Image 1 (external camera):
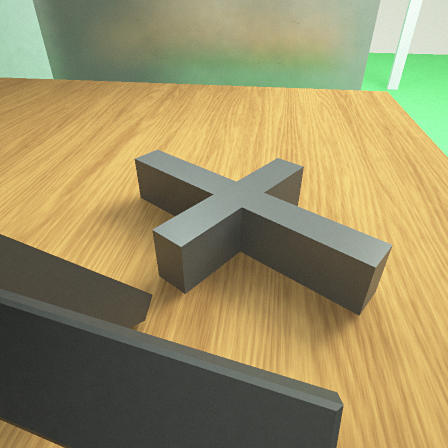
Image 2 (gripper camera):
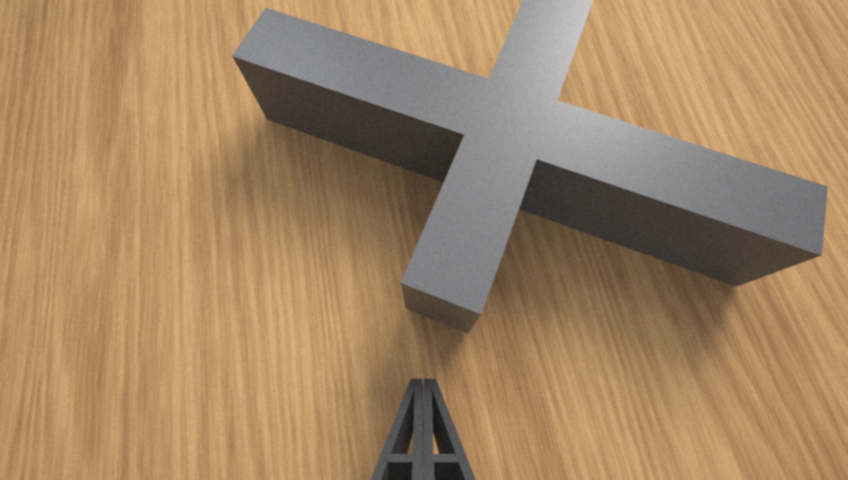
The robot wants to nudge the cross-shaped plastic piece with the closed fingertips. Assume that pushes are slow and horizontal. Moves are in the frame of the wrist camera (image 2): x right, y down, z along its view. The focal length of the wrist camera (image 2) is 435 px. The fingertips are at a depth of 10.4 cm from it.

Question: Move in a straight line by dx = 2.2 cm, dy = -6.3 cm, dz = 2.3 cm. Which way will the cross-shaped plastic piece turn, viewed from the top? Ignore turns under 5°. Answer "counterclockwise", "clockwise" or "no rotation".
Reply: no rotation
